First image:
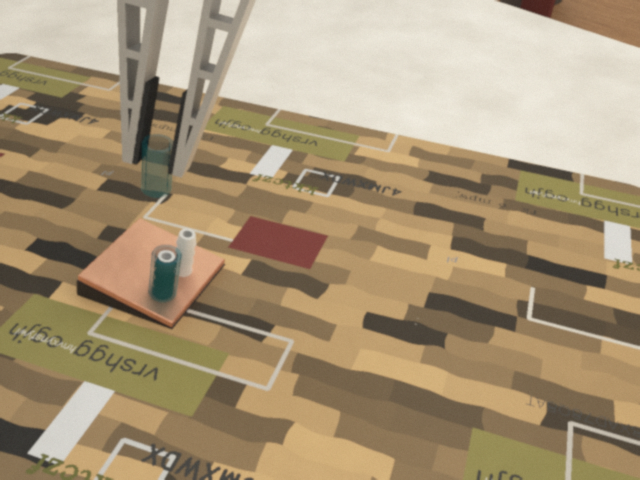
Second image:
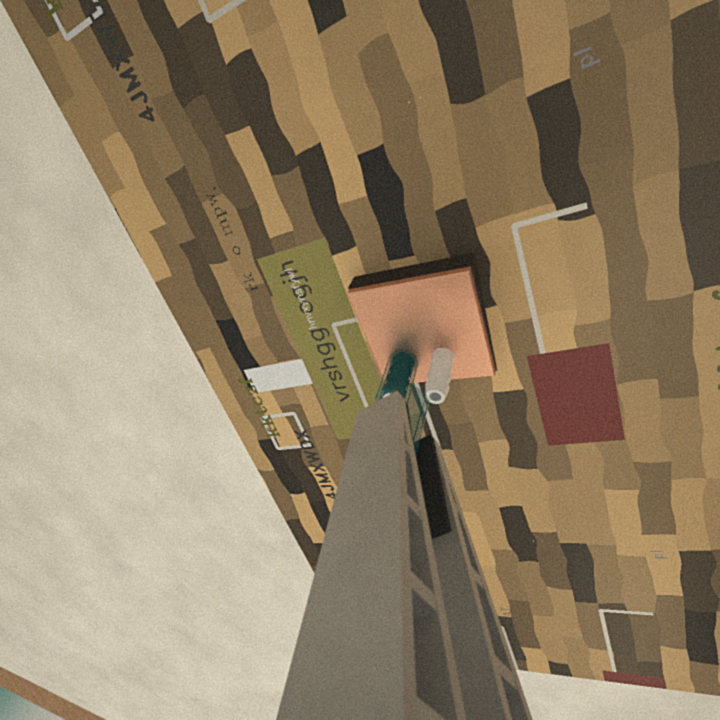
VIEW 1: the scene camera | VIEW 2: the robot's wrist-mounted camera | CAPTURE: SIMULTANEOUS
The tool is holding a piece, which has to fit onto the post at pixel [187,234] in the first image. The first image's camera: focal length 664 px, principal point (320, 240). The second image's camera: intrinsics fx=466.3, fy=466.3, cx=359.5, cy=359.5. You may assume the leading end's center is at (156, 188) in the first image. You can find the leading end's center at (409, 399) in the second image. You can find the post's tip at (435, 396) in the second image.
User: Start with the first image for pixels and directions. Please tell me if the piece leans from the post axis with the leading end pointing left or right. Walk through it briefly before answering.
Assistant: Leading end at (156, 188)
20 mm back along its center line: (157, 154)
If it were straight, that would be at (159, 154)
The difference has a component of 1.6 px left
At about 2.31 px/mm, that's 1.6 / 2.31 = 0.7 mm
Its back end leans asin(0.7 / 20) = 2° that way, so its leading end points right
Answer: right
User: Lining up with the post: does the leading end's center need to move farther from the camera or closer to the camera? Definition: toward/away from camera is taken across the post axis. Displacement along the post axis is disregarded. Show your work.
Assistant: The first image: leading end at (156, 188), post at (187, 234)
The second image: leading end at (409, 399), post at (435, 396)
Let g be the gap along the axis, d the offset away from the first image's camera, and s the offset to the right in the first image
s ≈ -16.7 mm
In the first image it looks 19.0 mm out along the axis: 0.72 g + 0.69 d + 0.02 s = 19.0
In the second image it looks 2.7 mm out along the axis: 0.71 g - 0.55 d + 0.45 s = 2.7
Solving: g = 20.0 mm, d = 7.2 mm
Answer: closer
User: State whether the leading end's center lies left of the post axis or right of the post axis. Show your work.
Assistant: Leading end at (156, 188), post at (187, 234)
Gap along the axis ≈ 19.8 mm
Pushed straight on, it lands at (153, 220)
Its miss has a component of 35.2 px left
Scale that way ≈ 2.11 px/mm
Offset = 35.2 / 2.11 = 16.7 mm
Answer: left
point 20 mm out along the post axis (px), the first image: (191, 203)
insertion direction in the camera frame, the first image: [-0.23, 0.71, 0.66]
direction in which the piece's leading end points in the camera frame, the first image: [-0.20, 0.72, 0.67]
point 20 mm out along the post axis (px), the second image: (427, 434)
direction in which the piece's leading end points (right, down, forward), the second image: [0.29, -0.62, 0.73]
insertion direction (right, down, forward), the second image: [0.26, -0.64, 0.72]
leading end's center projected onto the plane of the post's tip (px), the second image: (419, 362)
